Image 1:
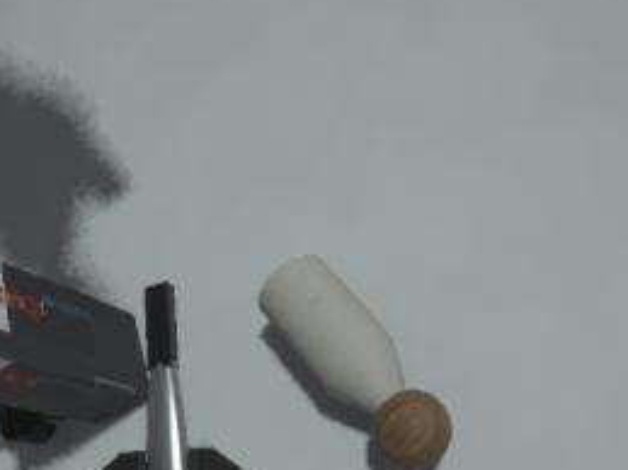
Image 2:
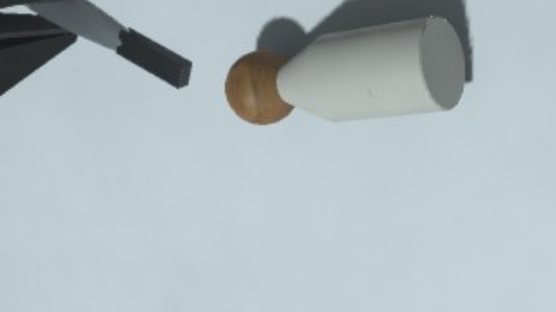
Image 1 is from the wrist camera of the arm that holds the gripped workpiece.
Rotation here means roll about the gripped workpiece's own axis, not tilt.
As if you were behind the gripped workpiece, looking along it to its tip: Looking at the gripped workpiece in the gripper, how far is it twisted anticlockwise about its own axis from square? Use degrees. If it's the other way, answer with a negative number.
31.5

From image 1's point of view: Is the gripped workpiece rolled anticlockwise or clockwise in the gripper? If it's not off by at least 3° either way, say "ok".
Anticlockwise

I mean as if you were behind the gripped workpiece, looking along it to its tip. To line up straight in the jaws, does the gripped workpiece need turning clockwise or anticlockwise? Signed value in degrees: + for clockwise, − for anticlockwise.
31.5
